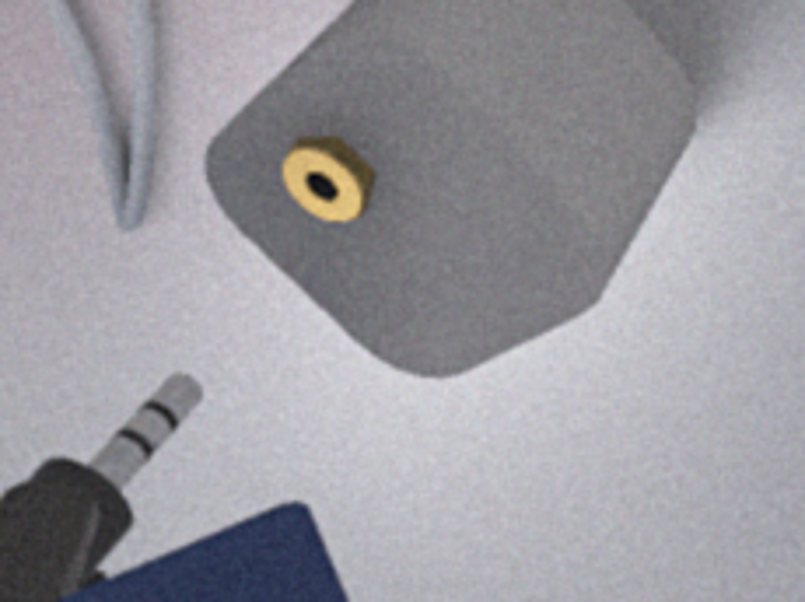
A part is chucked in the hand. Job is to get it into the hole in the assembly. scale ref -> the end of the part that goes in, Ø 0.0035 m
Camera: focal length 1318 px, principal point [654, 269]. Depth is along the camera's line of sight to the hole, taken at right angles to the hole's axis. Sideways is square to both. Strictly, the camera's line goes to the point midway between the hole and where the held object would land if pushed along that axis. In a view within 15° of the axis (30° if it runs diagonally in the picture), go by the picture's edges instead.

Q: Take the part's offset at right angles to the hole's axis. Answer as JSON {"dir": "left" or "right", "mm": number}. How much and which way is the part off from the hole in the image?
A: {"dir": "right", "mm": 2.7}

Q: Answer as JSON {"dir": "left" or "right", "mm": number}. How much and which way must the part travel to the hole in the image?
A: {"dir": "left", "mm": 2.7}

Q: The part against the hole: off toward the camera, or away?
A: away
